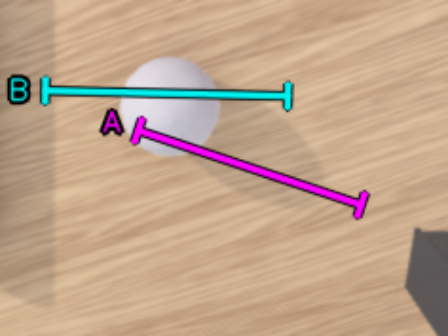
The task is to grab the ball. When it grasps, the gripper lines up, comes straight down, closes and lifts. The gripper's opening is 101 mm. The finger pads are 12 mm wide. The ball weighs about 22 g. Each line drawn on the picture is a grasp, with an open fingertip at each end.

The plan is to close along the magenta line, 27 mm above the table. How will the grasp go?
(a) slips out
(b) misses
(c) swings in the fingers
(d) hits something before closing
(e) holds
d
